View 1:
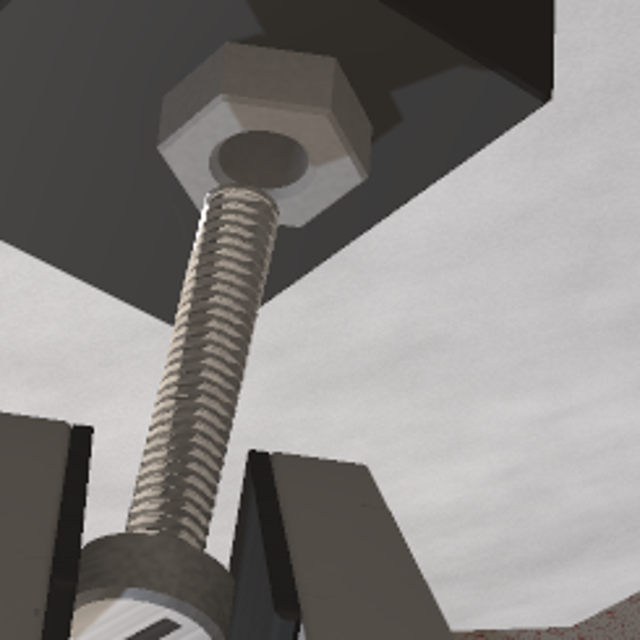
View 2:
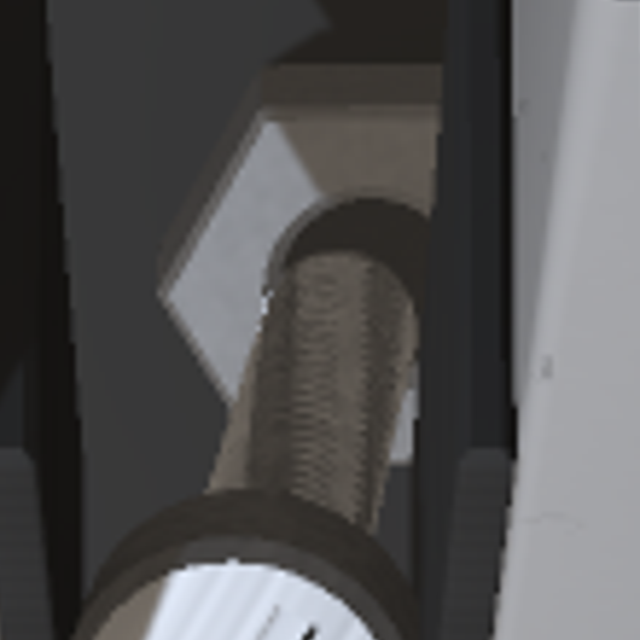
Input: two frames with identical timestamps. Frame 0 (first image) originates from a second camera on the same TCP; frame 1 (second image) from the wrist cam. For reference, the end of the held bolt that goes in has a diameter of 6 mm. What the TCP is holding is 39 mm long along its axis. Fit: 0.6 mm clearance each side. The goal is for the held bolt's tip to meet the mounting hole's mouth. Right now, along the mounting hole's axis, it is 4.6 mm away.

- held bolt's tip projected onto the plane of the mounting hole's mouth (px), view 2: [338, 281]
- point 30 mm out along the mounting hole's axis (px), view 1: [229, 495]
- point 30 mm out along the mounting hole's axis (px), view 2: [389, 598]
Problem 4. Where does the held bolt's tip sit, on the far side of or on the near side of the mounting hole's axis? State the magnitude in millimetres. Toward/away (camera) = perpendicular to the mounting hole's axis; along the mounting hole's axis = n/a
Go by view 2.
near side, 1 mm
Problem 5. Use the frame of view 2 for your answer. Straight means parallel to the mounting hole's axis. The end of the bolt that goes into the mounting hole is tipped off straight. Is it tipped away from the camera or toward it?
away
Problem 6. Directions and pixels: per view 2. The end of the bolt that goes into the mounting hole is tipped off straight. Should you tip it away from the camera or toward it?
toward
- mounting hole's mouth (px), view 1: [262, 166]
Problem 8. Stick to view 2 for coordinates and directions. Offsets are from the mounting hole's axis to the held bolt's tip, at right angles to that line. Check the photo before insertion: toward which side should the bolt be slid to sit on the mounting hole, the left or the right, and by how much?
The right, 1 mm
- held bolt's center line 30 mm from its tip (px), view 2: [264, 612]
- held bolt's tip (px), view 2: [340, 322]
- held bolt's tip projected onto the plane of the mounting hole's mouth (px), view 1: [247, 160]
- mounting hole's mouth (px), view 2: [371, 293]
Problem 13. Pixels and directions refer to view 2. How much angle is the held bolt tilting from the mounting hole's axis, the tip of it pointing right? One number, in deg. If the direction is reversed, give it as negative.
6
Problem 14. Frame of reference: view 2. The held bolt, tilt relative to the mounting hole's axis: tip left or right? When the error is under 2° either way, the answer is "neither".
right
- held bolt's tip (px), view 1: [242, 207]
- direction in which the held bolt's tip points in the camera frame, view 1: [0.20, -0.84, 0.50]
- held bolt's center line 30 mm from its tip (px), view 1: [166, 531]
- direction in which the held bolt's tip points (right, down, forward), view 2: [0.10, -0.53, 0.84]
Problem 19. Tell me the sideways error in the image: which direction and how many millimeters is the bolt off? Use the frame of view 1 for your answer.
Left, 1 mm
